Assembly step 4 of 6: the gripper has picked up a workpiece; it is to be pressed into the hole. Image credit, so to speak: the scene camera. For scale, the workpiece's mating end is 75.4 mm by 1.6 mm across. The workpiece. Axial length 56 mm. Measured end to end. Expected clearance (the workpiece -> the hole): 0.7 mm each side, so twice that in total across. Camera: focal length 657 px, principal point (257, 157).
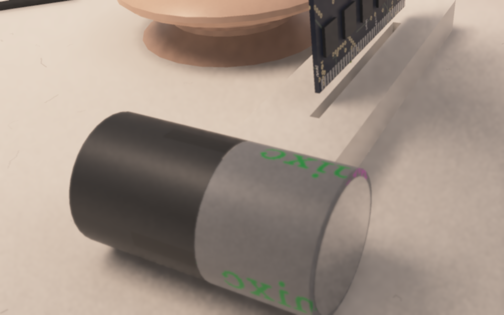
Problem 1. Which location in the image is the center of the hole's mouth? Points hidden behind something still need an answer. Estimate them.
(361, 63)
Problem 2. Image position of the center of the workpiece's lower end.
(365, 44)
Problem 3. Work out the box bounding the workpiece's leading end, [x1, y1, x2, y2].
[317, 7, 403, 91]
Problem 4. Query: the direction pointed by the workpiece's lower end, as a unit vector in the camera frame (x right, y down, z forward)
[0.11, 0.84, 0.52]
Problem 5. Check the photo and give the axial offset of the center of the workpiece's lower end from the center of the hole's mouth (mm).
4 mm
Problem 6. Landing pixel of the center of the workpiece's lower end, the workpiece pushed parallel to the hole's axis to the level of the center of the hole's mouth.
(365, 56)
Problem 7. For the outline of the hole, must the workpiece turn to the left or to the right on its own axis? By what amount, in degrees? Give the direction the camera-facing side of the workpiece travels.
right, 2 degrees
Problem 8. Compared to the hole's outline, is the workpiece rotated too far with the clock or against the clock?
with
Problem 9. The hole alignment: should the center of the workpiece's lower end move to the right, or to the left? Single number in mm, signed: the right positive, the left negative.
-1
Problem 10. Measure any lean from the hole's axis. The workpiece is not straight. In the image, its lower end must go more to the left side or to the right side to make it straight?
left
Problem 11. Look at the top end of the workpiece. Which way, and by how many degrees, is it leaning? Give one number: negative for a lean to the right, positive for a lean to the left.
+3°
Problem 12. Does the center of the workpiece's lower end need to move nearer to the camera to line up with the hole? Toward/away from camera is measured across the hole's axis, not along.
yes
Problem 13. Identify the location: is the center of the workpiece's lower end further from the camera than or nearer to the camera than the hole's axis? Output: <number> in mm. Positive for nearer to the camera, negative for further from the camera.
-6
